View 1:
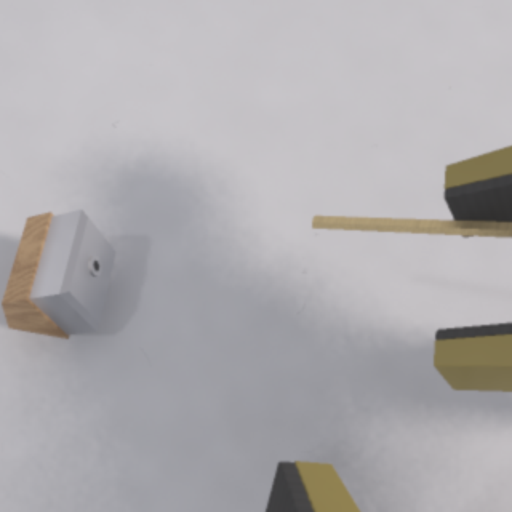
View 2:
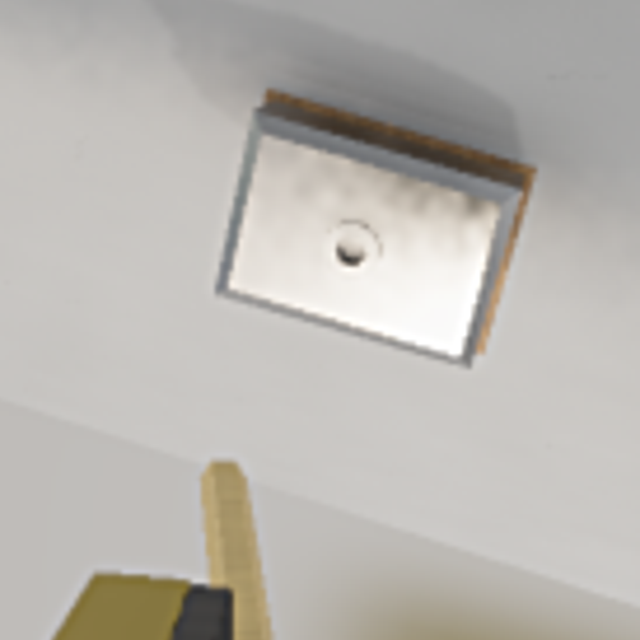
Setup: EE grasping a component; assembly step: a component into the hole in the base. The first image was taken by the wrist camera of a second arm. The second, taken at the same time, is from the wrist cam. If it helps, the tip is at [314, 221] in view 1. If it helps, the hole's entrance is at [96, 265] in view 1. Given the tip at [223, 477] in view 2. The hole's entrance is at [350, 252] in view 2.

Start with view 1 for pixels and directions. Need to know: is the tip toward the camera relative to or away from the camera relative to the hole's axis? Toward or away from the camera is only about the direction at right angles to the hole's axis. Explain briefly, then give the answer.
View 1: tip at [314, 221], hole at [96, 265]
View 2: tip at [223, 477], hole at [350, 252]
Let g be the gap along the axis, d the offset away from view 1's camera, and s the offset downward in view 1
s ≈ -1.0 mm
In view 1 it looks 59.2 mm out along the axis: 0.85 g + 0.52 d = 59.2
In view 2 it looks 2.5 mm across the axis (right is positive): -0.89 d + 0.45 s = 2.5
Solving: g = 71.7 mm, d = -3.3 mm
So: toward
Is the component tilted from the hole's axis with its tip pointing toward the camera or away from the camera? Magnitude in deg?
10 degrees away
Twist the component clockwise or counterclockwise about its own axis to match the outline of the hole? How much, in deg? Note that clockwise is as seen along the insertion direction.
Unclear from this view: probably between 30 degrees clockwise and 5 degrees counterclockwise. A closer look or another angle would help.
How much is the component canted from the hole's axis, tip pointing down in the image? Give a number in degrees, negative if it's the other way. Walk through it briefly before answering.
Tip at [314, 221]
30 mm back along its center line: [435, 226]
If it were straight, that would be at [441, 198]
The difference has a component of 27.3 px down in the image
At about 4.36 px/mm, that's 27.3 / 4.36 = 6.3 mm
Its back end leans asin(6.3 / 30) = 12° that way, so its tip points up in the image
So: -12
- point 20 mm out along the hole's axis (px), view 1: [149, 256]
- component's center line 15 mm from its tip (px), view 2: [233, 560]
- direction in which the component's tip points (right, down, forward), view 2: [-0.19, -0.44, 0.88]
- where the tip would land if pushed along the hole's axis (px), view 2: [355, 280]
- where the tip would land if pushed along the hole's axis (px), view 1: [90, 263]
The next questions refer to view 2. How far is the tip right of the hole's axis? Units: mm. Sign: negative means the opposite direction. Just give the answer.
+0.5
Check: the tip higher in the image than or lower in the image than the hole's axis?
lower
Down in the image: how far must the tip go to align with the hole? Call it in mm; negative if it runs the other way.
-3.4
